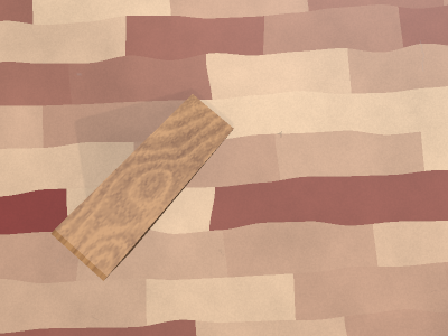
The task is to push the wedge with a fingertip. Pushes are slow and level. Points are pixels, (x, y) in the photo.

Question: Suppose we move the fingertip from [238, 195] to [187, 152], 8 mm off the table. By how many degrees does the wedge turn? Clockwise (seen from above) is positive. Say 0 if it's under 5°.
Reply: -27
